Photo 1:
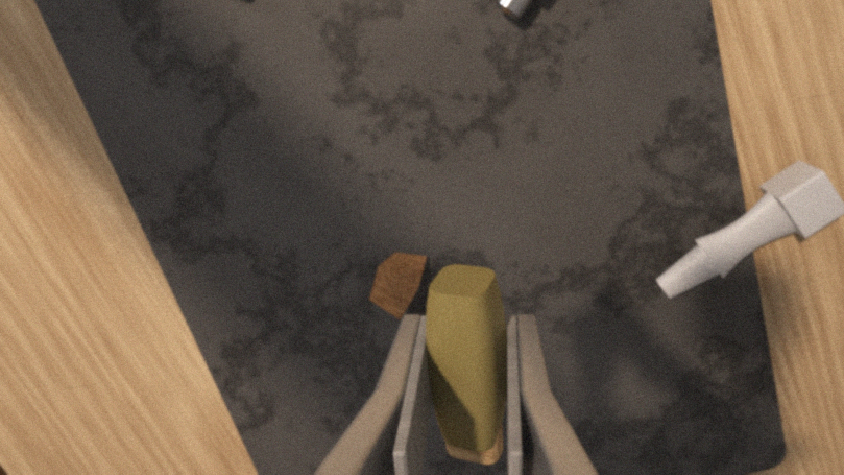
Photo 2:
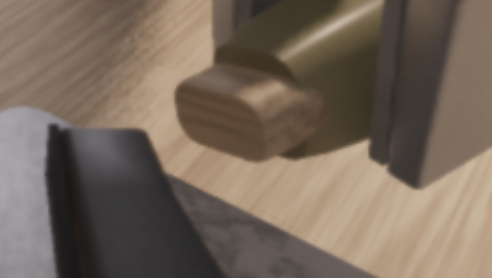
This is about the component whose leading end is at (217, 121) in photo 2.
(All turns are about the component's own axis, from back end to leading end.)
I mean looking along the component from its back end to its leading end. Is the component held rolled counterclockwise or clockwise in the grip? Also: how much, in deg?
Clockwise, 17°
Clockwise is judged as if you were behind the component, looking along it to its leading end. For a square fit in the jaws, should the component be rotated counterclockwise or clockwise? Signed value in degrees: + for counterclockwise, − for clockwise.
17
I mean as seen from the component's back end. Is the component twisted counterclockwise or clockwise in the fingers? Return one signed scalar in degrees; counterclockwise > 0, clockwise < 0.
-17
